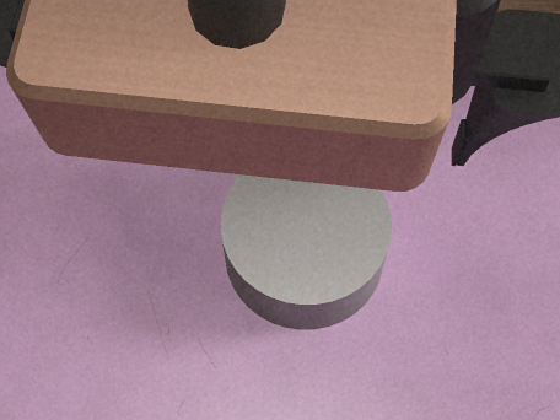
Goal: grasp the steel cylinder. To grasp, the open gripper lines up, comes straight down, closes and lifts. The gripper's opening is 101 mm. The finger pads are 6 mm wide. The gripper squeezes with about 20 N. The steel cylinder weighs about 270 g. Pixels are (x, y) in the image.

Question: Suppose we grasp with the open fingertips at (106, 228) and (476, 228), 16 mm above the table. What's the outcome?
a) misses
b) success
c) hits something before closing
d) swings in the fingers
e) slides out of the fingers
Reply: b
